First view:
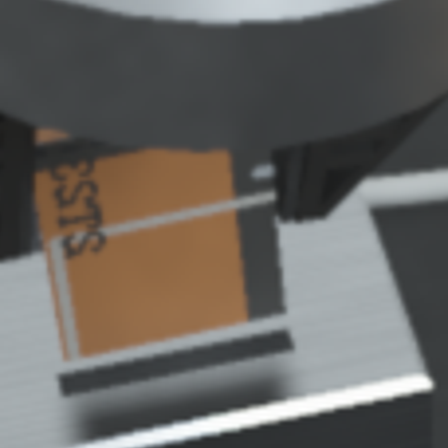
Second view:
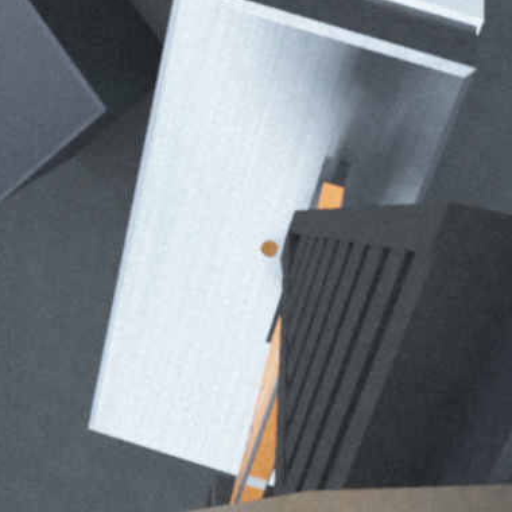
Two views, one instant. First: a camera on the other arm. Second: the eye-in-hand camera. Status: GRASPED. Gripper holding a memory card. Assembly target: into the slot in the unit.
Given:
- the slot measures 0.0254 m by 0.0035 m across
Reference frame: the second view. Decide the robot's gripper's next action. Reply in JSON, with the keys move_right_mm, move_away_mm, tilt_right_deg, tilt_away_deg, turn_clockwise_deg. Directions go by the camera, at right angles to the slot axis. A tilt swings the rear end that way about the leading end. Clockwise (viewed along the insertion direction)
{"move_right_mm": 0.1, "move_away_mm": 0.1, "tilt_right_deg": -1, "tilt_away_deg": -2, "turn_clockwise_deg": 0}
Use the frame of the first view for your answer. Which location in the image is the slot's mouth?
(176, 362)
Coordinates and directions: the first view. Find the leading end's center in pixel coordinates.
(174, 332)
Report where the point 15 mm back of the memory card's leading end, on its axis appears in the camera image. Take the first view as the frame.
(160, 233)
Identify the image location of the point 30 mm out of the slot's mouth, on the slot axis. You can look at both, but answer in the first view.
(155, 155)
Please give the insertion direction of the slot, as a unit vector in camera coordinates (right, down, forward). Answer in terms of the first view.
[0.05, 0.80, 0.59]
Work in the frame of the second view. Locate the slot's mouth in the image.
(307, 259)
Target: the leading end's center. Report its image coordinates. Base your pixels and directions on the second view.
(302, 278)
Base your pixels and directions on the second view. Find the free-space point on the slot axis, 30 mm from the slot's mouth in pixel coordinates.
(264, 422)
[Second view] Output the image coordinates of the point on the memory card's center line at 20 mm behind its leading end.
(277, 390)
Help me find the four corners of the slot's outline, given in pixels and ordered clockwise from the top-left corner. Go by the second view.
(325, 155), (357, 164), (292, 350), (264, 342)
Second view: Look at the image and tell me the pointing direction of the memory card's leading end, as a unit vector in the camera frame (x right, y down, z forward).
[0.20, -0.63, 0.75]
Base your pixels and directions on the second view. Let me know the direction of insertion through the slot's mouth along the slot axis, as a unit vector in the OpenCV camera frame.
[0.22, -0.60, 0.77]
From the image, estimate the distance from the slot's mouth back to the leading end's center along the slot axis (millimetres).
4
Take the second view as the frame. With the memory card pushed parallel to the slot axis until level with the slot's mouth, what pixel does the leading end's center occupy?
(307, 258)
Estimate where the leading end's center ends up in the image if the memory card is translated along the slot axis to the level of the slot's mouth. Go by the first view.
(177, 361)
